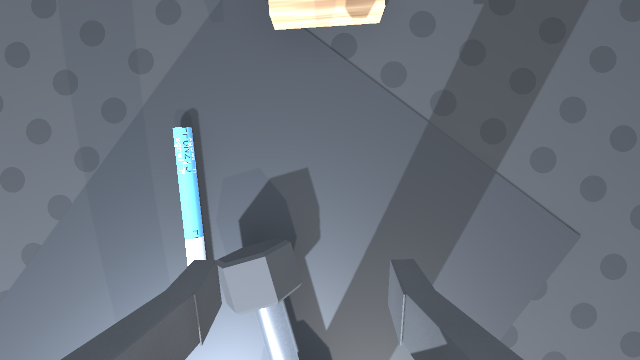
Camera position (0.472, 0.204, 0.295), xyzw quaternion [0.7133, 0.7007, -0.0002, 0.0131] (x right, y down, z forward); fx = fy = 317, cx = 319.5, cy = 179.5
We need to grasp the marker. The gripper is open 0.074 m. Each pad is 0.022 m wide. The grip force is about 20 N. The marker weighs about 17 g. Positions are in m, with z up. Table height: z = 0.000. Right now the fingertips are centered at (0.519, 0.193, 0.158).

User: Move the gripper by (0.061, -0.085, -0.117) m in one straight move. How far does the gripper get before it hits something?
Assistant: About 0.136 m
